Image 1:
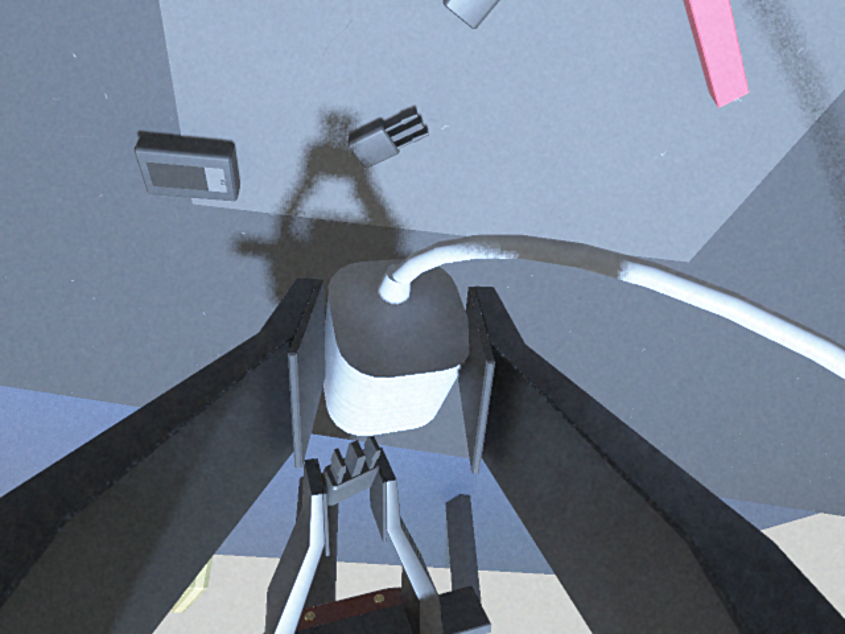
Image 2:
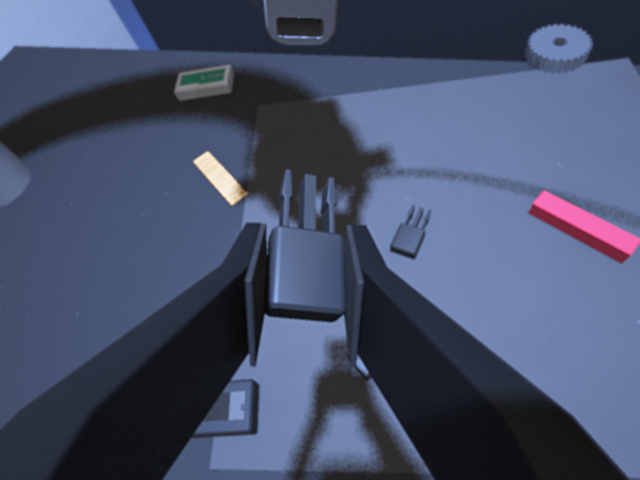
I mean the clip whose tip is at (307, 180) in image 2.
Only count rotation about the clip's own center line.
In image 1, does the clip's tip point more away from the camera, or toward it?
Toward
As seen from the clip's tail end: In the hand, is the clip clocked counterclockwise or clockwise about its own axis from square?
Clockwise
